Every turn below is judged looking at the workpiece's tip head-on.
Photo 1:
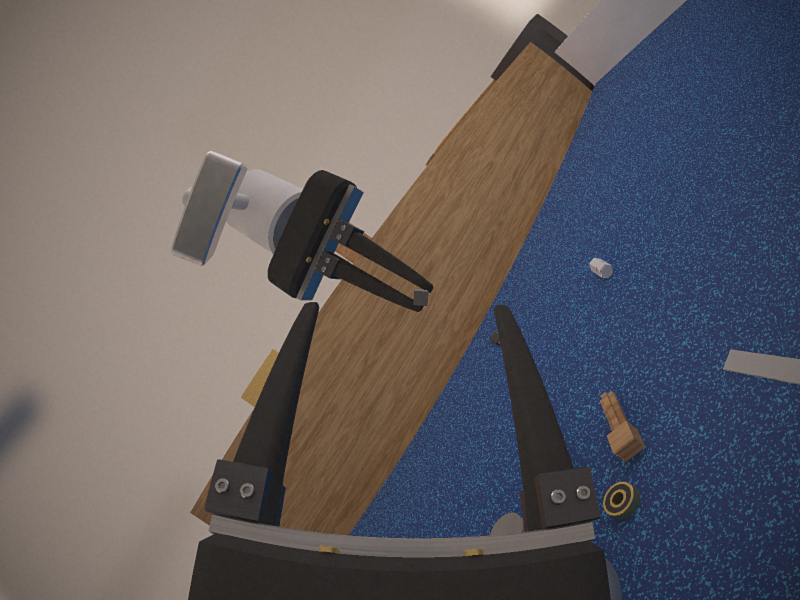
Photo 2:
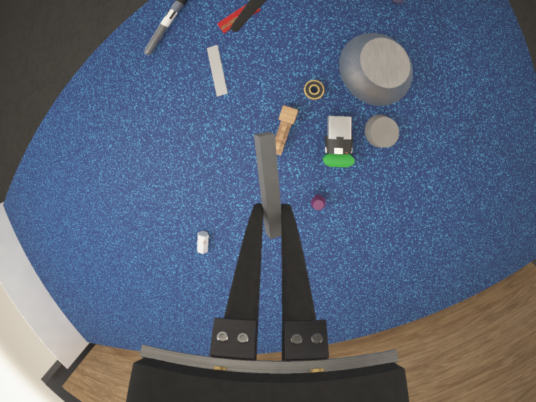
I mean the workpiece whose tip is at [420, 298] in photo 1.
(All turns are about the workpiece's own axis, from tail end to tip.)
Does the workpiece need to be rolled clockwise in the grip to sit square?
Yes
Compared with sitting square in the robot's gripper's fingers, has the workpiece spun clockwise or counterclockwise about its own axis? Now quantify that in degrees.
Counterclockwise, 23°
